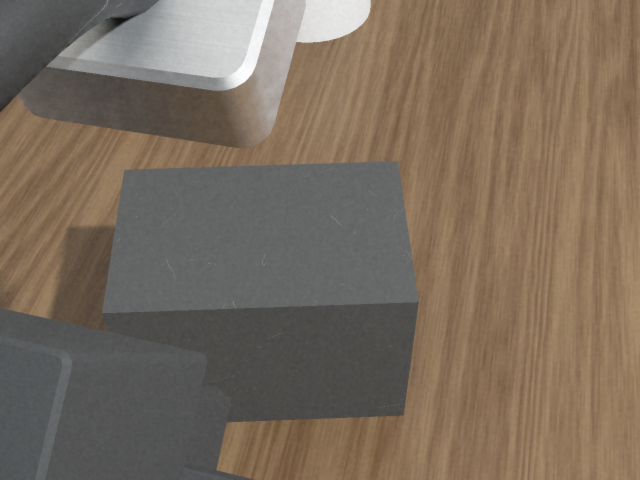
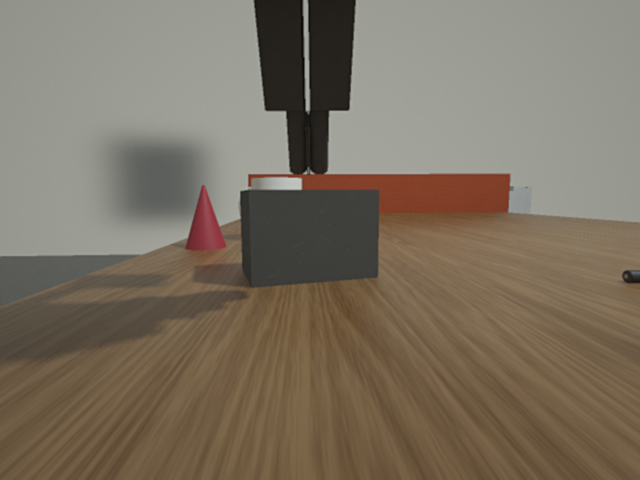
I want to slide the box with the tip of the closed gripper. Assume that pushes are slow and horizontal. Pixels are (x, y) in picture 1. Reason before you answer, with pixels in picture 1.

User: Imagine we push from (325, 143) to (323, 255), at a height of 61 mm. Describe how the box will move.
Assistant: Center of mass: (266, 294)
Looking along the push, its line passes 24 mm left of the center of mass.
Pushing on the left turns it clockwise.
Answer: It slides, and turns clockwise by about 40° (seen from above).
